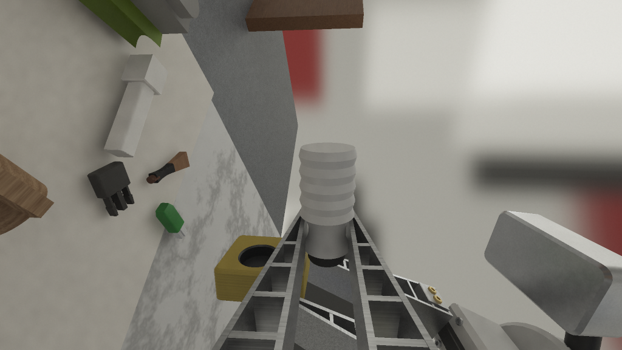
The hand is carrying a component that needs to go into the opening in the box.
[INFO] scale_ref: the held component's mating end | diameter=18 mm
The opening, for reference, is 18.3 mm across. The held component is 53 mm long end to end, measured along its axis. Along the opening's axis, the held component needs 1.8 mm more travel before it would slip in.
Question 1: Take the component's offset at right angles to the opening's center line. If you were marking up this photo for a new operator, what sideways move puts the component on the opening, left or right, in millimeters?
Left, 32.9 mm
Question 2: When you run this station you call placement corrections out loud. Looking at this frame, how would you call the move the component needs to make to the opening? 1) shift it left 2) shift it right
1
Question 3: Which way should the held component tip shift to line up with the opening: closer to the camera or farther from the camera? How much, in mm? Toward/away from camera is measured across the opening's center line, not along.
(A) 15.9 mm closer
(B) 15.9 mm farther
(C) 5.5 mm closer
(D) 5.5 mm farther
D
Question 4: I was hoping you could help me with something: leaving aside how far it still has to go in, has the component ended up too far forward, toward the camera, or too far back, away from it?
forward
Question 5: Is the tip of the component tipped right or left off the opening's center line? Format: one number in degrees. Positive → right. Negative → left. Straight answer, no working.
1.3
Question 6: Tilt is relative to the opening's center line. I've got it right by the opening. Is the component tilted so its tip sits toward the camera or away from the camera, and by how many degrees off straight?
Tip away from the camera, 1.6°
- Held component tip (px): [326, 256]
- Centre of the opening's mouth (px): [258, 255]
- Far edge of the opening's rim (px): [261, 245]
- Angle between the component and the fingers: 93.9 degrees
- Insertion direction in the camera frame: [-0.02, 0.97, 0.26]
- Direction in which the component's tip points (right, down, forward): [0.00, 0.96, 0.29]
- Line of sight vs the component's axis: 55.2 degrees
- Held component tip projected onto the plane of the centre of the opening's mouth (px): [326, 259]
